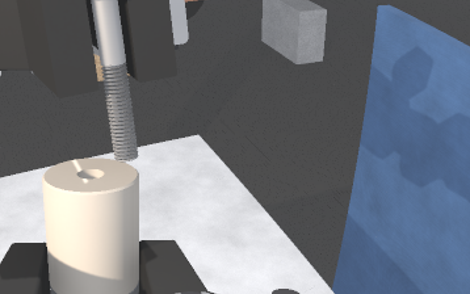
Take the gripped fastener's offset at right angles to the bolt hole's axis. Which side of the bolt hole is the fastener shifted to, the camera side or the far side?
The far side, 2.2 mm.
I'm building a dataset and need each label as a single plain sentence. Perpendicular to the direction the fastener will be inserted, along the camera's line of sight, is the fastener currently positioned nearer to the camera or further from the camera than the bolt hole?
It is positioned further from the camera.
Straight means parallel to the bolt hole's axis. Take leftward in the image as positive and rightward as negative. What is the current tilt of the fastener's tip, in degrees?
-6.6°
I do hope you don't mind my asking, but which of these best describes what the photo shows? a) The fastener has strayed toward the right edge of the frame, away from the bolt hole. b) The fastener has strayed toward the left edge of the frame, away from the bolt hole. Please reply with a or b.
a
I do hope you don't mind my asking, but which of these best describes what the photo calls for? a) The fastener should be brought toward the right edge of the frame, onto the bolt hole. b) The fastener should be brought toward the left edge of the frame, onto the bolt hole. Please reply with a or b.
b
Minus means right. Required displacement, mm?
7.2 mm
